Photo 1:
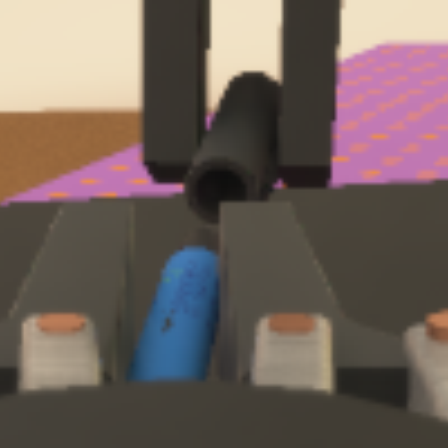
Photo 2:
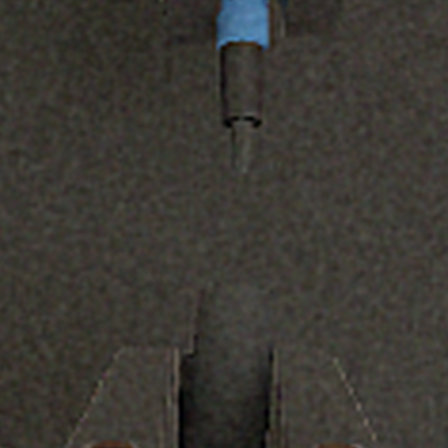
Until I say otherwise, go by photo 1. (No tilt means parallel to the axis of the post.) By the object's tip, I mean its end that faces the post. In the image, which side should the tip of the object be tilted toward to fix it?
Right

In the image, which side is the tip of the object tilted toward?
Left

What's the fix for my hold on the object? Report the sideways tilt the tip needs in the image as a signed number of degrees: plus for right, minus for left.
2°

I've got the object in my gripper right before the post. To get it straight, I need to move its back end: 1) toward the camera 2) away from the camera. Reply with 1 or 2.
2

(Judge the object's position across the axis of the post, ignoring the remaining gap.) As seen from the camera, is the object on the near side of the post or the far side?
near

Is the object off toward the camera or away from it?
toward

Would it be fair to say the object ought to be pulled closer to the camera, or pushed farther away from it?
pushed
